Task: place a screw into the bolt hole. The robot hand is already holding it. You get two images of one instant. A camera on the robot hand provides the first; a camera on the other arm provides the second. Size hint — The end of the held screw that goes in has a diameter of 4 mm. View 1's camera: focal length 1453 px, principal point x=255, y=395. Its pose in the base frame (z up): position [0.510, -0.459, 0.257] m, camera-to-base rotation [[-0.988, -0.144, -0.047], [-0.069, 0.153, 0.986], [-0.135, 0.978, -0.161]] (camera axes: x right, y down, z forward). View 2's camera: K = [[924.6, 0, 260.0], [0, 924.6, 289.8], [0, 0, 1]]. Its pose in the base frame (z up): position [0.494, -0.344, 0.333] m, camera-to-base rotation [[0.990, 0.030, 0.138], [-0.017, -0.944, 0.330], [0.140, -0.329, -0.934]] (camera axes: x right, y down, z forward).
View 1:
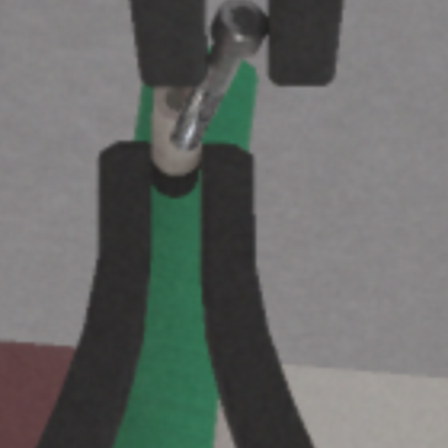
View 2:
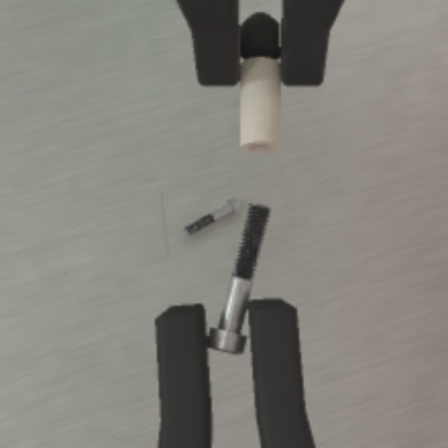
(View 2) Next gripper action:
Tilt the screw's tail end 14 degrees right and 6 degrees towards the camera, pivoting on its tip. Move the screw 14.5 mm away from the camera. Then guide it straight in.
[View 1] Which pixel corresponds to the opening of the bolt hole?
x=179, y=98
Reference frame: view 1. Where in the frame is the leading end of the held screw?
x=184, y=139
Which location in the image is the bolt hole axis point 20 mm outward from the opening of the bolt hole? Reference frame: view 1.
x=185, y=16
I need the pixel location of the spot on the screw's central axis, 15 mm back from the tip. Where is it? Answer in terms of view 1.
x=219, y=68
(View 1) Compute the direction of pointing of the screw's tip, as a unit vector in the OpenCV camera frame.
[-0.32, 0.41, 0.85]
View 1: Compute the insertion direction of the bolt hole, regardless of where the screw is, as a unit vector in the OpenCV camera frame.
[-0.08, 0.33, 0.94]
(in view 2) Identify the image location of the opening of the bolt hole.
x=260, y=148
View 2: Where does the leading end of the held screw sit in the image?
x=260, y=205
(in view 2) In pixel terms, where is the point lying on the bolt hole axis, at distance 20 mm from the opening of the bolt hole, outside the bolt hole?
x=260, y=256
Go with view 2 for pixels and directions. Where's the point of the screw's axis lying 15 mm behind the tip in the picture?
x=238, y=295
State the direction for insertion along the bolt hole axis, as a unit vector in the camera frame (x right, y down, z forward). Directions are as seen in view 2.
[0.00, -0.99, 0.16]
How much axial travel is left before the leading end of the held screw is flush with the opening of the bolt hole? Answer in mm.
14.5 mm
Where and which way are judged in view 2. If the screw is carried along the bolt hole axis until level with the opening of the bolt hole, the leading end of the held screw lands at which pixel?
x=260, y=121
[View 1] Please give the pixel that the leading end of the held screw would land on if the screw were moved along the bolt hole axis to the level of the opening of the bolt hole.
x=180, y=191
